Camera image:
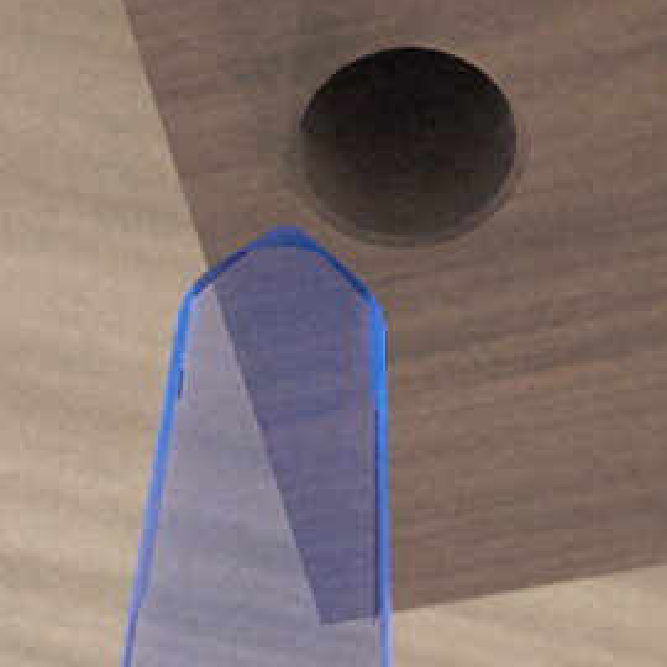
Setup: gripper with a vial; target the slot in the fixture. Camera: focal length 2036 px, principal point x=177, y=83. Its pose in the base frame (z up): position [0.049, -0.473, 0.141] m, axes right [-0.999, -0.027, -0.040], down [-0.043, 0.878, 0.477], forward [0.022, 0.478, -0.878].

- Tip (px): x=286, y=245
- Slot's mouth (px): x=407, y=148
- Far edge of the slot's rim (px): x=411, y=240
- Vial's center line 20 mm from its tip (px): x=271, y=458
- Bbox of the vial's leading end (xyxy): [262, 224, 311, 266]
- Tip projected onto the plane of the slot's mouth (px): x=286, y=228
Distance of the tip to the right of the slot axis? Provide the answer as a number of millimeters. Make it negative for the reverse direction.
-7
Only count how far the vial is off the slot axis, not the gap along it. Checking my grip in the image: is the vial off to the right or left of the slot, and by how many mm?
Left, 7 mm
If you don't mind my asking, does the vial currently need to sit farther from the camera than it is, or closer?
closer
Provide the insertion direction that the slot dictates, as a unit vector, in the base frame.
[0.00, 0.00, -1.00]
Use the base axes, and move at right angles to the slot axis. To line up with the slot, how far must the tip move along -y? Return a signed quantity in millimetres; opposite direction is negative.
5
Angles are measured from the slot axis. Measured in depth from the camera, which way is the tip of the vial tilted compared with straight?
Away from the camera
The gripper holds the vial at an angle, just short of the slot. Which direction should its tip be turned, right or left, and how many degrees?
Left, 2 degrees
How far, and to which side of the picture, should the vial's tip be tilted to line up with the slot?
2° to the left
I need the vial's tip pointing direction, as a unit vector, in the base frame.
[-0.05, 0.06, -1.00]
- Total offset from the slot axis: 8 mm
